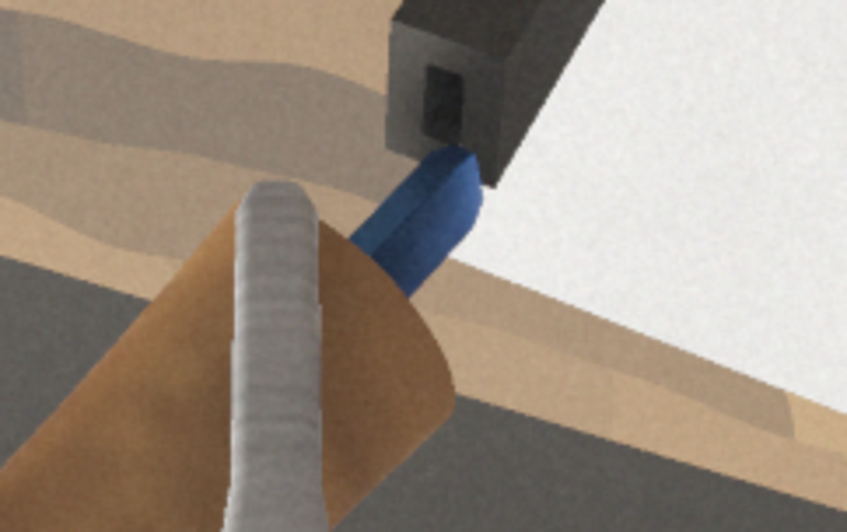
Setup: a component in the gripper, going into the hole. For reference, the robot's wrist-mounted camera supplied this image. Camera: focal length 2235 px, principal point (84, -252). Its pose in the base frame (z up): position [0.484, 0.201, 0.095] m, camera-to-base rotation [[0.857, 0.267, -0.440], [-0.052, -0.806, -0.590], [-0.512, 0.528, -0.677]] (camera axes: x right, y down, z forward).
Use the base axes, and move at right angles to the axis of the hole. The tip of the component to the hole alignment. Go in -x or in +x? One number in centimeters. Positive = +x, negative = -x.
-0.26
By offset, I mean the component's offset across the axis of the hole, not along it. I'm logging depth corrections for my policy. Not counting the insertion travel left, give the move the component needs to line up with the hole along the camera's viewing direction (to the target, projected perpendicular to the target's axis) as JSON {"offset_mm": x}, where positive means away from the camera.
{"offset_mm": -1.2}
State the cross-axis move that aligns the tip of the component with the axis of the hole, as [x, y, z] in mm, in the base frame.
[-2.6, 2.2, 0.0]
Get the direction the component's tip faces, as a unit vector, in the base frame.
[0.23, 0.13, -0.96]
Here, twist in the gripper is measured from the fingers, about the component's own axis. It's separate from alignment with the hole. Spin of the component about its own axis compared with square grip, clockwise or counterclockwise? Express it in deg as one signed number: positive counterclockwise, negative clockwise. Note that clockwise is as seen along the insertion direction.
+9
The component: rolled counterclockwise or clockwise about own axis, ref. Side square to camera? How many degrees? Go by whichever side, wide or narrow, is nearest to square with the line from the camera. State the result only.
34° counterclockwise
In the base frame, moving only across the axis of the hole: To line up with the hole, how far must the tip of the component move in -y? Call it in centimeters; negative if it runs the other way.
-0.22
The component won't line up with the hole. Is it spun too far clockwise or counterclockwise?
It's spun 10° too far counterclockwise.
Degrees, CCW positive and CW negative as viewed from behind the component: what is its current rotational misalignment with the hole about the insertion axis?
10°
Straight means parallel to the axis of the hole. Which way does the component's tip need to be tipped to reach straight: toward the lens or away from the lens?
Away from the lens, by 12°.
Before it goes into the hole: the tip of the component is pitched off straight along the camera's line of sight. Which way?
Toward the lens
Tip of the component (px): (469, 172)
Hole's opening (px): (443, 106)
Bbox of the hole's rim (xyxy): [421, 62, 464, 148]
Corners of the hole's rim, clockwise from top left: (425, 62), (464, 76), (459, 148), (421, 134)
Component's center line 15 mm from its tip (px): (300, 351)
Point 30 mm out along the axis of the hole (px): (193, 500)
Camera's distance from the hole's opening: 13.2 cm
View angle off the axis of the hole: 49°
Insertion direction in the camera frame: [0.51, -0.53, 0.68]
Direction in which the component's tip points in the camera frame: [0.69, -0.55, 0.47]
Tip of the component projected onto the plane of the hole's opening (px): (484, 148)
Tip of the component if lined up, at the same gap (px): (428, 129)
